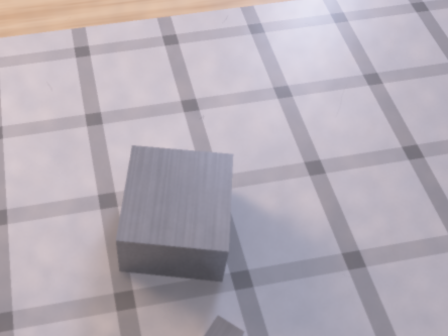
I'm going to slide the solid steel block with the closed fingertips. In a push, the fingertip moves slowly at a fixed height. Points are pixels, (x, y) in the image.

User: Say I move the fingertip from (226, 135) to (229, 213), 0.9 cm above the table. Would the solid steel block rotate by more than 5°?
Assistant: Yes
